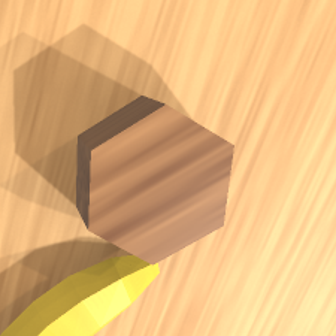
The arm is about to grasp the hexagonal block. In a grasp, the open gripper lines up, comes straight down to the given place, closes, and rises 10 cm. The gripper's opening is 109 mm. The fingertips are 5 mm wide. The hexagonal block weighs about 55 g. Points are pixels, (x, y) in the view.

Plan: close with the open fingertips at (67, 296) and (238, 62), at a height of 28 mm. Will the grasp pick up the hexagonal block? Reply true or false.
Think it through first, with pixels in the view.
Way in: clear.
The fingers overlap it by 11 mm from their tips.
Width at the pads: 52 mm
Once gripped, the pads press on it head-on.
Weight: about 55 g
Center of mass: (147, 178), 1 mm horizontally from the middle of where it's gripped
The pads can hold that.
Answer: true
